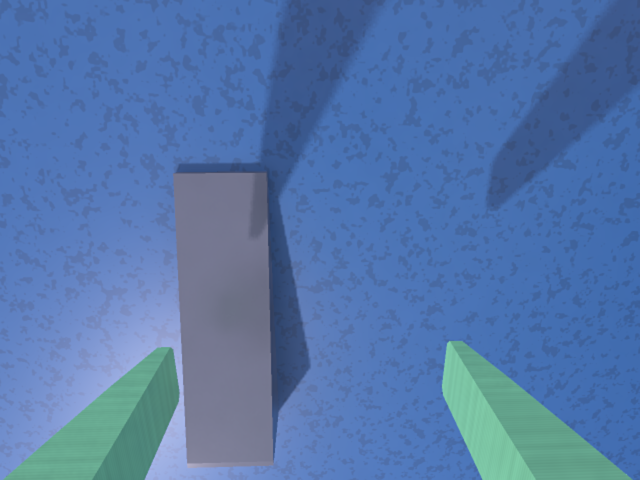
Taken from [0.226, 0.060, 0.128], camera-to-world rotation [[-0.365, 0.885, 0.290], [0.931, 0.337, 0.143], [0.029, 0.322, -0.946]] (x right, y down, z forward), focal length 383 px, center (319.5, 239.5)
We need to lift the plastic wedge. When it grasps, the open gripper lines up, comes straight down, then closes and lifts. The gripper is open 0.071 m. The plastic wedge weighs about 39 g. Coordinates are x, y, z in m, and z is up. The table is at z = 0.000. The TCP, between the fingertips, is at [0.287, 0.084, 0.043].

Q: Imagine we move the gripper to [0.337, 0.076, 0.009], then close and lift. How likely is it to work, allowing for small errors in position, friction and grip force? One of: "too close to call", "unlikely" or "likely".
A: likely

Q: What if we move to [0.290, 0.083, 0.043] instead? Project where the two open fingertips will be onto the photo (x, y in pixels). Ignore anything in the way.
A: [169, 381] and [435, 374]
